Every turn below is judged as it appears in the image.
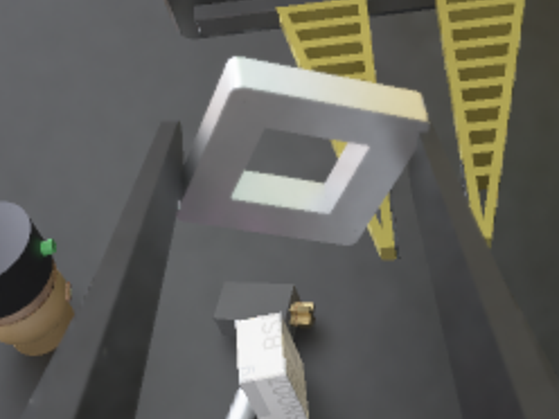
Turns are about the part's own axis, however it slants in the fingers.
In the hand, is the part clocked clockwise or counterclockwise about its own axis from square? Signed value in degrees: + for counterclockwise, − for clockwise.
-20
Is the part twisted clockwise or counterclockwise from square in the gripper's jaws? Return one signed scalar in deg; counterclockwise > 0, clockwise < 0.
-20
